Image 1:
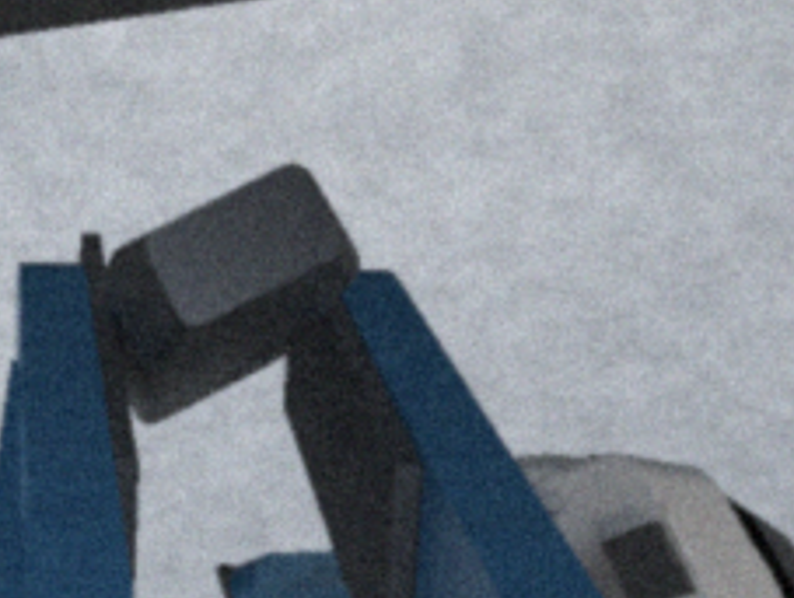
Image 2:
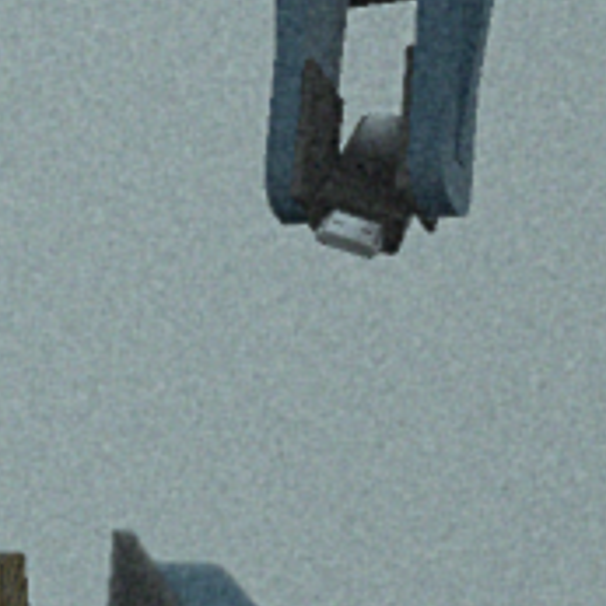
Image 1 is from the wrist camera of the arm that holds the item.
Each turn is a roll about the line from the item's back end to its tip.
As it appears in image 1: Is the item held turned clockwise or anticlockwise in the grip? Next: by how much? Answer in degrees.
Anticlockwise, 26°
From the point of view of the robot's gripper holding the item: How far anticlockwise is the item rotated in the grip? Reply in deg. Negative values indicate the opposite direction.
26
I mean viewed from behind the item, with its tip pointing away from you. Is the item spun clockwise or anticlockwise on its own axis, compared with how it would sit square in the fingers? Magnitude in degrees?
Anticlockwise, 26°
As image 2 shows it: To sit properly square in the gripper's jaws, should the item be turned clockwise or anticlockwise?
Anticlockwise
